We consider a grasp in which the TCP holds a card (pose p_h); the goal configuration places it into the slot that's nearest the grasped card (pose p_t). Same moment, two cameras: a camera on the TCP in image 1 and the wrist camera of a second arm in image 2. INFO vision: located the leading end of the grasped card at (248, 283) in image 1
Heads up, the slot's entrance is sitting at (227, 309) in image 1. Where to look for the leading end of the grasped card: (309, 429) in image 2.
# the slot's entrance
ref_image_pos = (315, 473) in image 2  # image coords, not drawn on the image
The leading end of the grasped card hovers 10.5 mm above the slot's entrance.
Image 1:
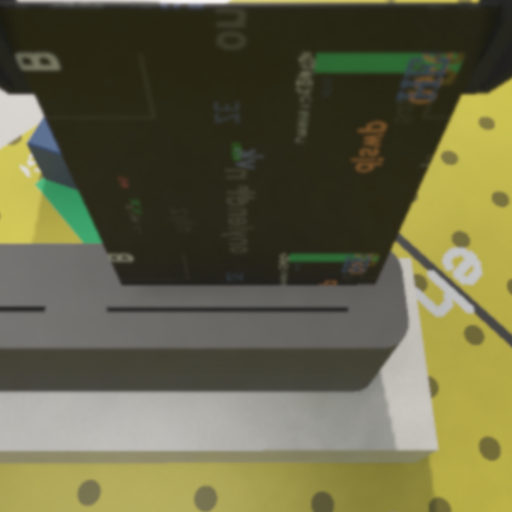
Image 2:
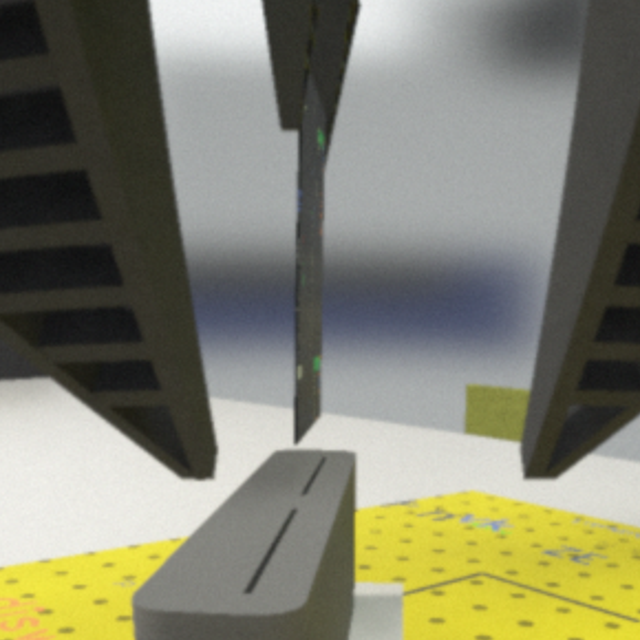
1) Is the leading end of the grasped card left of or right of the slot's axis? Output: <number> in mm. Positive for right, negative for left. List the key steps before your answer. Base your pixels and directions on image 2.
Lower end at (309, 429), slot at (315, 473)
Gap along the axis ≈ 10.5 mm
Pushed straight in, it lands at (308, 470)
Its miss has a component of 6.7 px left
Scale that way ≈ 3.99 px/mm
Offset = 6.7 / 3.99 = 1.7 mm
So: -1.7

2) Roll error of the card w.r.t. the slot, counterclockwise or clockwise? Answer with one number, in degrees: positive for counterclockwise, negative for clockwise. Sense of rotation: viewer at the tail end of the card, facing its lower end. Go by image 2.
0

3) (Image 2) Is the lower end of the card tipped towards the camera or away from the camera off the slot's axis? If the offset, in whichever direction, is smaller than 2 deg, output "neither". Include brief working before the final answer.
If it were straight, the card would be seen about 83° from end-on
It's seen about 82° from end-on
Its tail end leans 83 - 82 = 1° towards the camera, so its lower end points away from the camera
So: neither

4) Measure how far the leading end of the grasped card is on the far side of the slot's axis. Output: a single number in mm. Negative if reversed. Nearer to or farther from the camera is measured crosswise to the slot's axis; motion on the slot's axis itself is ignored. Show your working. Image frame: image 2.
Image 2: lower end at (309, 429), slot at (315, 473)
Image 1: lower end at (248, 283), slot at (227, 309)
Let g be the gap along the axis, d the offset away from image 2's camera, and s the offset to the right in image 2
s ≈ -1.7 mm
In image 2 it looks 11.1 mm out along the axis: 0.98 g + 0.17 d = 11.1
In image 1 it looks 4.7 mm across the axis (right is positive): 1.0 d + 0.04 s = 4.7
Solving: g = 10.5 mm, d = 4.8 mm
So: +4.8

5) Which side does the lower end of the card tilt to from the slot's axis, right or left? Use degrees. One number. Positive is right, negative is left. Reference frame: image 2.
0

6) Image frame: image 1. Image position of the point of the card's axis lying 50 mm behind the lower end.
(248, 169)

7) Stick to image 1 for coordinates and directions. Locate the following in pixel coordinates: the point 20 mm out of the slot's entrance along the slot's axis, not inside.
(226, 277)

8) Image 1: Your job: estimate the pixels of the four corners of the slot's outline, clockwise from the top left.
(111, 306), (343, 306), (343, 312), (111, 312)

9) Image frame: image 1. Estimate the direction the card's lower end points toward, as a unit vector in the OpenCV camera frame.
[-0.01, 0.55, 0.83]

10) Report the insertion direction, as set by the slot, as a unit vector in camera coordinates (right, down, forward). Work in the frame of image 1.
[-0.02, 0.55, 0.83]

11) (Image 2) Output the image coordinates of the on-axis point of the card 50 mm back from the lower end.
(311, 229)

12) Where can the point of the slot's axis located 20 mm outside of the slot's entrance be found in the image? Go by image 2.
(316, 393)

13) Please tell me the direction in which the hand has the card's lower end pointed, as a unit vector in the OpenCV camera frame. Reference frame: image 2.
[-0.02, 0.97, 0.22]

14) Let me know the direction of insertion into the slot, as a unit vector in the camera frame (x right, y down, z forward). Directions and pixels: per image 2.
[-0.02, 0.98, 0.21]

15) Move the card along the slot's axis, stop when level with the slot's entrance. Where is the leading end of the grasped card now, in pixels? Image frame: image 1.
(248, 299)

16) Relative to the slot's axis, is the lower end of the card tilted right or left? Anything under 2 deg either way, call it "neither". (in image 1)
neither

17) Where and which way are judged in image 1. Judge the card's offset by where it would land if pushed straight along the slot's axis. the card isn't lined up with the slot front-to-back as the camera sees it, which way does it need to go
forward, toward the camera
